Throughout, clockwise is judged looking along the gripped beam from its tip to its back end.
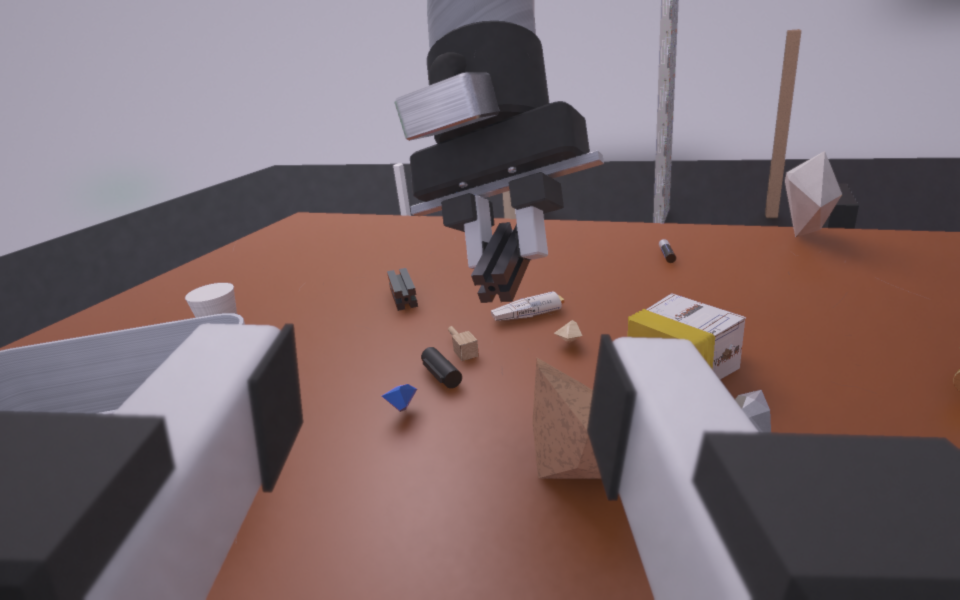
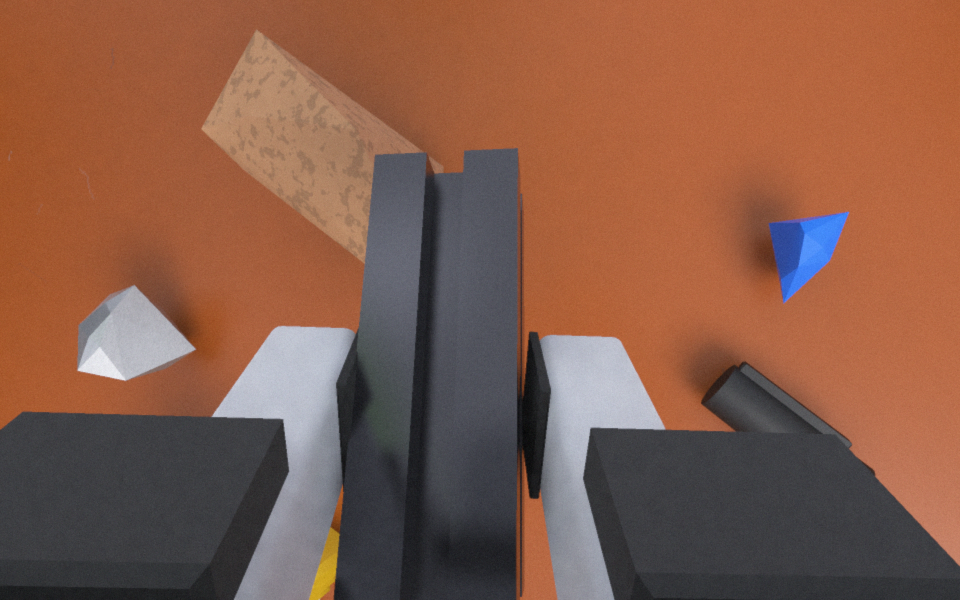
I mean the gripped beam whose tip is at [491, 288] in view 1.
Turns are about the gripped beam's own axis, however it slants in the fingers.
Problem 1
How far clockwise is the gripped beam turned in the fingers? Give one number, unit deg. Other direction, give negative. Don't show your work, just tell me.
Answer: 9.0
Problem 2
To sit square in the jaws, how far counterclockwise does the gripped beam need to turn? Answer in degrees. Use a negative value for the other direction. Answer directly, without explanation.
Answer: 9.0
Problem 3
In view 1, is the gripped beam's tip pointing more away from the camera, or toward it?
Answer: Toward
